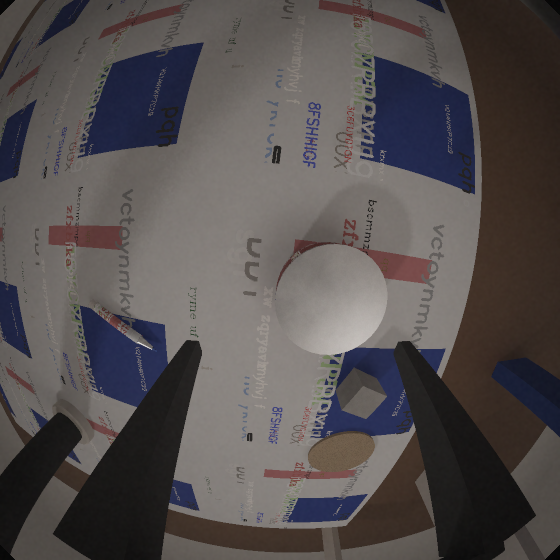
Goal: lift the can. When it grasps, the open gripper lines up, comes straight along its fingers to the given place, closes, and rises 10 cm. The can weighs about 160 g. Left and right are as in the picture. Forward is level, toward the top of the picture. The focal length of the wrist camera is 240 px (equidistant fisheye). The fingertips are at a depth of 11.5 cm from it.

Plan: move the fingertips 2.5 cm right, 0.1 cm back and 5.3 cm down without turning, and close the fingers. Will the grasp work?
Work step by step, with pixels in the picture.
Open fingertips: (258, 314) and (396, 313)
Their height above the table: 4.0 cm
Way in: clear.
Between the pads: nothing. They close 0.3 cm short of it.
Answer: No.

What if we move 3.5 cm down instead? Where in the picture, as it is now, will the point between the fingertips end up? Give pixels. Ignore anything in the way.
(297, 323)

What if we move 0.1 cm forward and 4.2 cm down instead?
(297, 319)

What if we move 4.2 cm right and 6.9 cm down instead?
(347, 306)

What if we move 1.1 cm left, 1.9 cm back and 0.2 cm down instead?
(278, 379)

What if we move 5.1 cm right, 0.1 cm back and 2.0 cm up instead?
(410, 365)

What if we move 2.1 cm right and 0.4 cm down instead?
(340, 345)

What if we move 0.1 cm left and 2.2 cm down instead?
(296, 332)

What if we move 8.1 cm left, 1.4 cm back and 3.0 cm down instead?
(176, 343)
